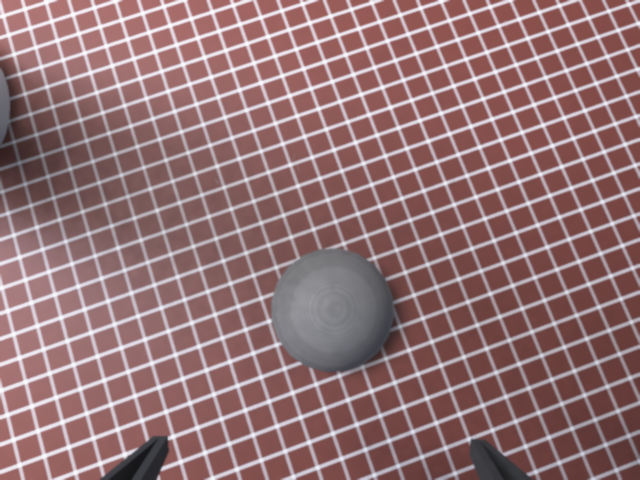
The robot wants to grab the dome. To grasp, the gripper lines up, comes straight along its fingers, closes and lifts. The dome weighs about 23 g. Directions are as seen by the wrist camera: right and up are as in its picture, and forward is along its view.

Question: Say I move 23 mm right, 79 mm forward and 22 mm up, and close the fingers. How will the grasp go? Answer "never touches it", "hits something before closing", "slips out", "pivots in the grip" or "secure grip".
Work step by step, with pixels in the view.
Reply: Open fingertips: [287, 304] and [463, 305]
Their height above the table: 15 mm
Way in: a finger hits the dome at [286, 313].
Answer: hits something before closing

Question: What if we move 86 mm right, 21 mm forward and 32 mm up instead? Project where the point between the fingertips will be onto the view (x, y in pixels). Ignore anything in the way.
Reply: [624, 299]

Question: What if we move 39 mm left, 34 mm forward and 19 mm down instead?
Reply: [193, 456]

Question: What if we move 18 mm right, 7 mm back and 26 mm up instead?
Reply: [398, 341]
